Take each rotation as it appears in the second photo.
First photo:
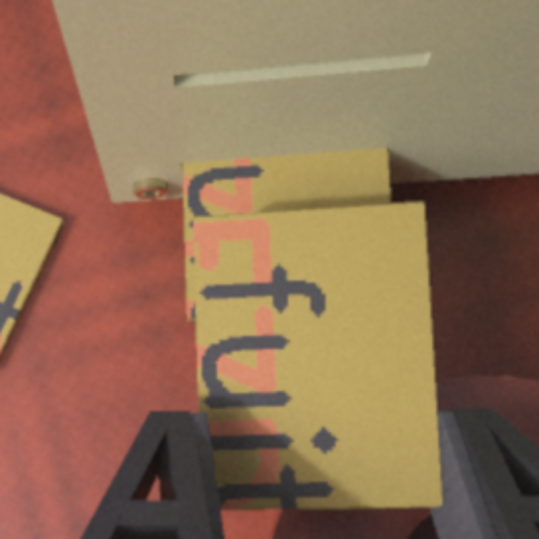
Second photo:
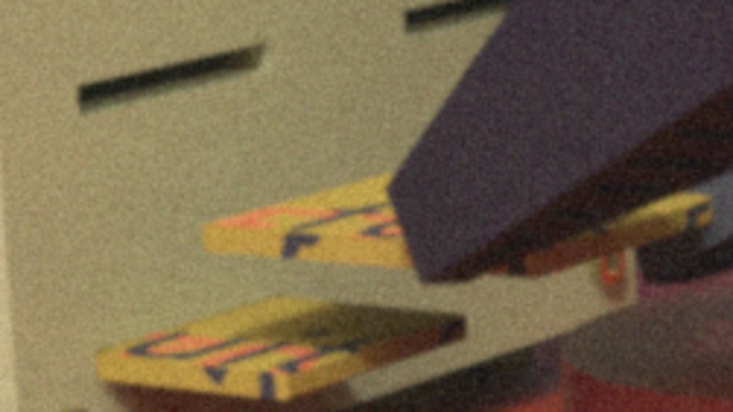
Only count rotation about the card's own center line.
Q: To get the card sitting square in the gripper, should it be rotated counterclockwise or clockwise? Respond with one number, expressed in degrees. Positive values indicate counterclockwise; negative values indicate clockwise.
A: -11
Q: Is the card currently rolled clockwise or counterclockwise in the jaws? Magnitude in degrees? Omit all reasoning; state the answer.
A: Counterclockwise, 11°
